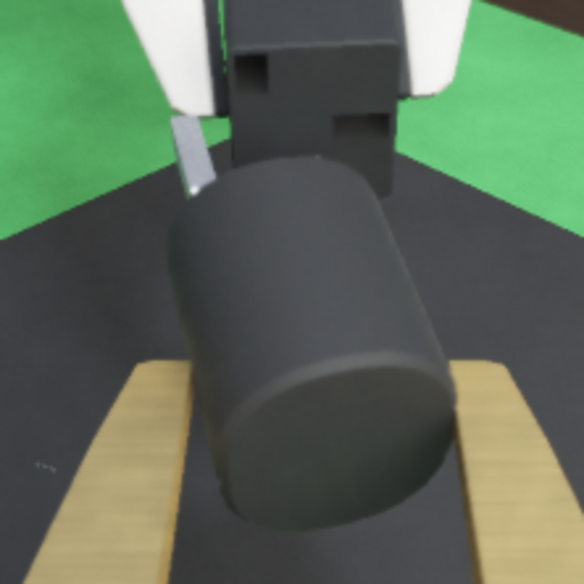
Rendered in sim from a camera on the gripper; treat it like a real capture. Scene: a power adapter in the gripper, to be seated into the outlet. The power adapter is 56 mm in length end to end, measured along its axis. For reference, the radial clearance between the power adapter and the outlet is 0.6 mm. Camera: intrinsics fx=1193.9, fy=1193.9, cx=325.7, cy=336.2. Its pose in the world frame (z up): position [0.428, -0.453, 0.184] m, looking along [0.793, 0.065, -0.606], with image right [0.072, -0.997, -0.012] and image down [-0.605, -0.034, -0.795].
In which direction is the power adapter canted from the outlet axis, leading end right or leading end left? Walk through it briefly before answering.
Leading end at (248, 174)
50 mm back along its center line: (329, 417)
If it were straight, that would be at (262, 424)
The difference has a component of 66.5 px right
At about 7.52 px/mm, that's 66.5 / 7.52 = 8.8 mm
Its tail end leans asin(8.8 / 50) = 10° that way, so its leading end points left
So: left
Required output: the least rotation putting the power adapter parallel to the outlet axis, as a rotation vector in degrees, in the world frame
[2, 1, -10]
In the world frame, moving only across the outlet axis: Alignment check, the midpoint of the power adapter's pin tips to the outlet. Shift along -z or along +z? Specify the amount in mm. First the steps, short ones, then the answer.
Move right ≈ 11.0 mm, along [0.14, -0.99, 0.04]
Move to the far side ≈ -4.9 mm, along [0.21, -0.01, -0.98]
z: 11.0 × 0.04 + -4.9 × -0.98 = 5.2 mm
So: +z, 5.2 mm
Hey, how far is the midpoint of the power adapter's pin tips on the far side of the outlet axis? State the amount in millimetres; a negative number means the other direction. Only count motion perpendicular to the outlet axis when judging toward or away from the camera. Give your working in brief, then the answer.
Leading end at (248, 174), outlet at (314, 129)
Gap along the axis ≈ 3.9 mm
Pushed straight in, it lands at (247, 158)
Its miss has a component of 24.0 px to the far side
Scale that way ≈ 4.85 px/mm
Offset = 24.0 / 4.85 = 4.9 mm
So: 4.9
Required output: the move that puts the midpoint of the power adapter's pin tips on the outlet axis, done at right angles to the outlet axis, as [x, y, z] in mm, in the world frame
[0.6, -10.8, 5.3]
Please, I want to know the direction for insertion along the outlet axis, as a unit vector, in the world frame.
[0.97, 0.15, 0.20]
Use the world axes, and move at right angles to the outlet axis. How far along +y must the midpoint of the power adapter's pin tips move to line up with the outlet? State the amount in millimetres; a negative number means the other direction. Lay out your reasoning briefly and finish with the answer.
Move right ≈ 11.0 mm, along [0.14, -0.99, 0.04]
Move to the far side ≈ -4.9 mm, along [0.21, -0.01, -0.98]
y: 11.0 × -0.99 + -4.9 × -0.01 = -10.8 mm
So: -10.8
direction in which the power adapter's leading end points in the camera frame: [-0.26, -0.73, 0.63]
